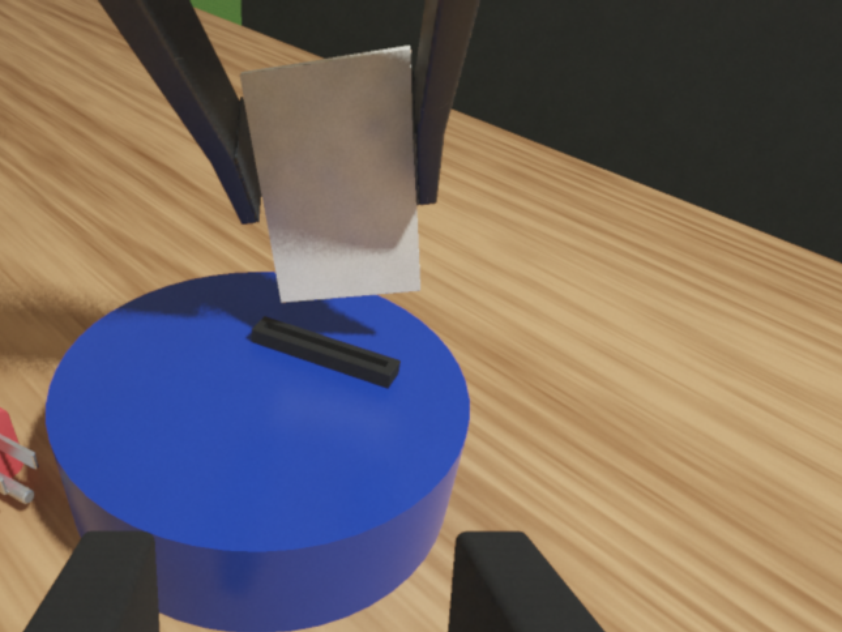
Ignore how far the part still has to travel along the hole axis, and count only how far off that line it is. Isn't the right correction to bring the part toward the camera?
Yes
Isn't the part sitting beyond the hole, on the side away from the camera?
Yes
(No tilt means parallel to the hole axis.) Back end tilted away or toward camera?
away
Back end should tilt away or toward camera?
toward
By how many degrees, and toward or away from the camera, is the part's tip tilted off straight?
4 degrees, toward the camera.
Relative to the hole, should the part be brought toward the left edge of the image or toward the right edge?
It should be brought toward the left edge.
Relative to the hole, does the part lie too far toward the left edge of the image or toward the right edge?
It lies too far toward the right edge.
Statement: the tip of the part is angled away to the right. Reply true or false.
true
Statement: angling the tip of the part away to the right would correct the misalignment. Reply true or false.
false
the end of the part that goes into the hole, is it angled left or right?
right
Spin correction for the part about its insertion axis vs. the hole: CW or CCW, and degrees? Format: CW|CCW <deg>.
CW 21
